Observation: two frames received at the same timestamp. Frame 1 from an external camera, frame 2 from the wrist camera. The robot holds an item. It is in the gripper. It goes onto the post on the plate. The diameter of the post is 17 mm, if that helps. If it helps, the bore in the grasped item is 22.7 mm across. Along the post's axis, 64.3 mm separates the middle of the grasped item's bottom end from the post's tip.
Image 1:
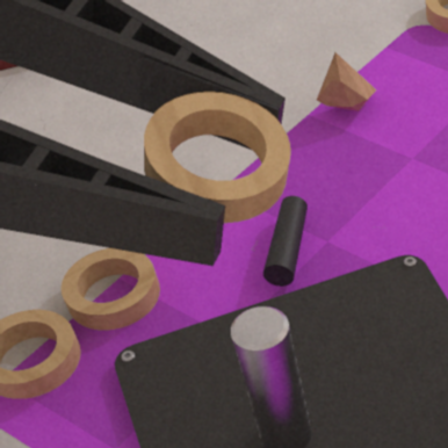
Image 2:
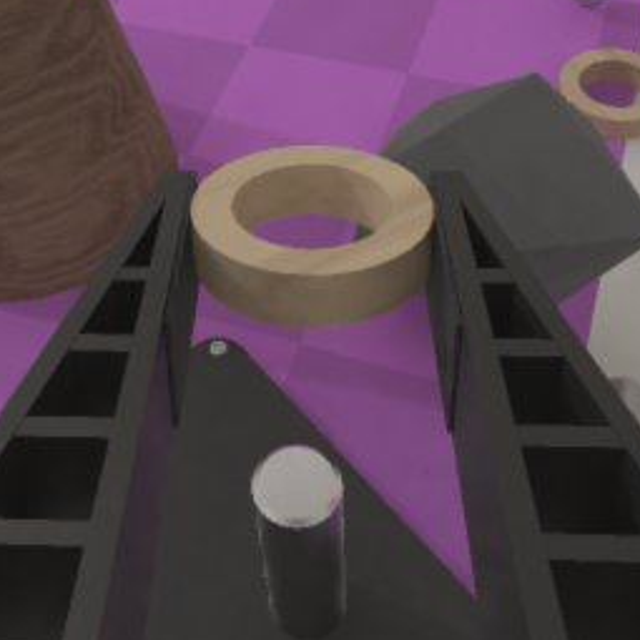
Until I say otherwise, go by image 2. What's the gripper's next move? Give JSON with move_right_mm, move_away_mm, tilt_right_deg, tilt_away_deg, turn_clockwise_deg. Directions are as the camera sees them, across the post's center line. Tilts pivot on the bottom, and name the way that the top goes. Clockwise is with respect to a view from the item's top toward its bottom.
{"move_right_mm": -5.0, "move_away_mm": -1.6, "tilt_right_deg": -3, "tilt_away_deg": -16, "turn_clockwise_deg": 0}
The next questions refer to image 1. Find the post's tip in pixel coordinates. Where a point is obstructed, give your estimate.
x=259, y=325
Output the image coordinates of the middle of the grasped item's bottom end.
x=216, y=169
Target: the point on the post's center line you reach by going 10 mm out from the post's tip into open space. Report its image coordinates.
x=253, y=302
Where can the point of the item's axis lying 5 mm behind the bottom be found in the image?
x=217, y=155
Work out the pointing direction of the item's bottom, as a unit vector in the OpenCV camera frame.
[-0.24, 0.54, 0.81]
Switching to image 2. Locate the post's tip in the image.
x=296, y=481
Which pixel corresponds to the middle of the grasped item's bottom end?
x=311, y=255
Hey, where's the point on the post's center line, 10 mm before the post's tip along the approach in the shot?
x=294, y=455
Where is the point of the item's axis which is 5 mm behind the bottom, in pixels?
x=311, y=226
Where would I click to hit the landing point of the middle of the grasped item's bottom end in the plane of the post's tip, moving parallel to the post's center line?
x=322, y=472
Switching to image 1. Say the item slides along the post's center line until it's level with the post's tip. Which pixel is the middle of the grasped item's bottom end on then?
x=259, y=339
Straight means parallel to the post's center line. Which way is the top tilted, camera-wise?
Toward the camera.
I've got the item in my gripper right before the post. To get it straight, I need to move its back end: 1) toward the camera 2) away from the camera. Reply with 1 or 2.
2
